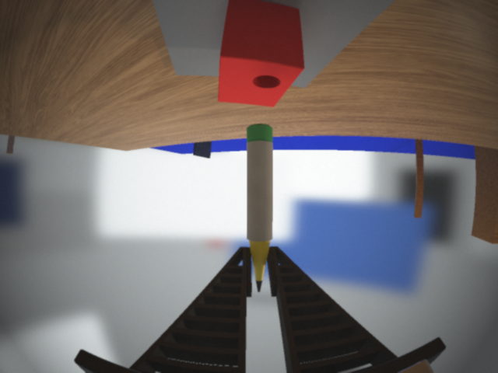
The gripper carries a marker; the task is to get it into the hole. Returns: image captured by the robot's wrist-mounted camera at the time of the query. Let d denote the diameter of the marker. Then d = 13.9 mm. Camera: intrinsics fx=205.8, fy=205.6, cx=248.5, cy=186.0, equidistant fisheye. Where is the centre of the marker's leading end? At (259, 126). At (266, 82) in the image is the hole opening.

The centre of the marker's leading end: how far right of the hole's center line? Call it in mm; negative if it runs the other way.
-3
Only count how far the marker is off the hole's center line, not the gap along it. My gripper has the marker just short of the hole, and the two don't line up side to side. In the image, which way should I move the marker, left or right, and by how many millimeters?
Right, 3 mm
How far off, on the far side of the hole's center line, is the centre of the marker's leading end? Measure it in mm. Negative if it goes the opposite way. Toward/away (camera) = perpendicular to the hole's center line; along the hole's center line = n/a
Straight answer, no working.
-2
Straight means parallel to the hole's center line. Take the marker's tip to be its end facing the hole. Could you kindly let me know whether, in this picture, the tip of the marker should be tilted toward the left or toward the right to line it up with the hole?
The tip should be tilted toward the right.
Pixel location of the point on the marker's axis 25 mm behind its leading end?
(259, 173)
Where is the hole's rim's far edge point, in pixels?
(266, 88)
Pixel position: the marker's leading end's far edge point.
(259, 129)
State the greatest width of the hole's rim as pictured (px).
28
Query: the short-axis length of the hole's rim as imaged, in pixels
13
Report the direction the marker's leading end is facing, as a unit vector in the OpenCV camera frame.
[0.00, -1.00, -0.01]
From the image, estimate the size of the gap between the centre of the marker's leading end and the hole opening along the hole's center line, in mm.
29
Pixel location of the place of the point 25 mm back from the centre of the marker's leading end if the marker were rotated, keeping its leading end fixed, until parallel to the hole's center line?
(257, 173)
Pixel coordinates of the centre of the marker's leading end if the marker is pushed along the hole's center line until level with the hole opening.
(261, 80)
